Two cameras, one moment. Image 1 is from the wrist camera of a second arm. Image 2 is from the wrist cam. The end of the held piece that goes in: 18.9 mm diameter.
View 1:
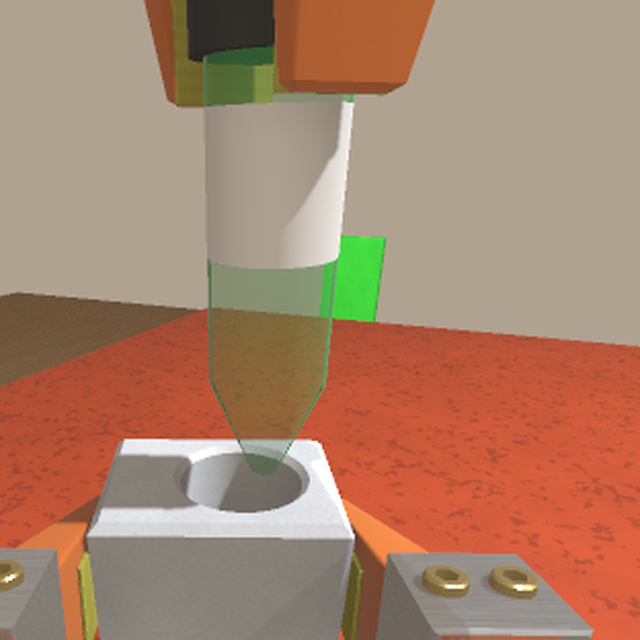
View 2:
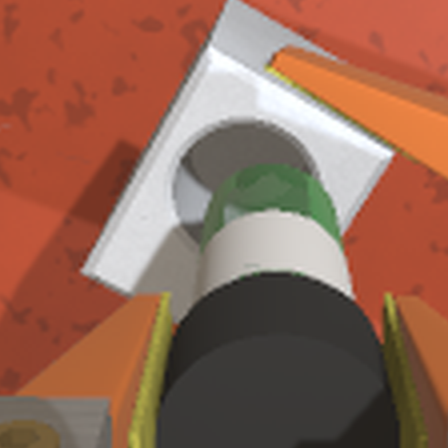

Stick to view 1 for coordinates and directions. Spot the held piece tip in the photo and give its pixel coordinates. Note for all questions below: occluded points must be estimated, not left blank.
(263, 467)
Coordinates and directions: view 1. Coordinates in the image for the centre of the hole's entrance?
(241, 474)
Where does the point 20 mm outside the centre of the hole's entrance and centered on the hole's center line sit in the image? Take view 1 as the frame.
(244, 372)
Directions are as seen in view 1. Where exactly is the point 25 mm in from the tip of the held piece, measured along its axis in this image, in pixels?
(269, 331)
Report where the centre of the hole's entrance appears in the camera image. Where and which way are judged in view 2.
(243, 196)
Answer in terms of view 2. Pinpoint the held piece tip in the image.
(269, 189)
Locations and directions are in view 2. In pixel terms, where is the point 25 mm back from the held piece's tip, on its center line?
(271, 248)
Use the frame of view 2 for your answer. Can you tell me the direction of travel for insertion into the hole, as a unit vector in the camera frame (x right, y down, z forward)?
[0.03, -0.33, 0.94]
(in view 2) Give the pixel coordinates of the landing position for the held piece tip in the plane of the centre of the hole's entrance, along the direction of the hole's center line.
(269, 183)
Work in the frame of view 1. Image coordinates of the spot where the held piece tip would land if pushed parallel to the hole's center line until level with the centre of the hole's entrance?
(263, 482)
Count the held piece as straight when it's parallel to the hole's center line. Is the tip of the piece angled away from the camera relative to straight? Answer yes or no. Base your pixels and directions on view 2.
no
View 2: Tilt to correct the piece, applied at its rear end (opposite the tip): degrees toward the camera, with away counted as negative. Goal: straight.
2°
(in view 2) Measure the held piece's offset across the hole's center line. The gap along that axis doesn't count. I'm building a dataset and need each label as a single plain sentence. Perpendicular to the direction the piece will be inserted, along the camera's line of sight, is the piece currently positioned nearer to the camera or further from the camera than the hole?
It is positioned nearer to the camera.
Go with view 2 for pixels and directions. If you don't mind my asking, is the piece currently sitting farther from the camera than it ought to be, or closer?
closer
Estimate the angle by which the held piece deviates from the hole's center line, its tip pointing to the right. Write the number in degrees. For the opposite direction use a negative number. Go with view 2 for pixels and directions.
-2
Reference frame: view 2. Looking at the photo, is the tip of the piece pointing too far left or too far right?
It's pointing too far left.
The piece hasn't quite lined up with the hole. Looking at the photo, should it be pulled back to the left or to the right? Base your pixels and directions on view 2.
It should be pulled back to the left.
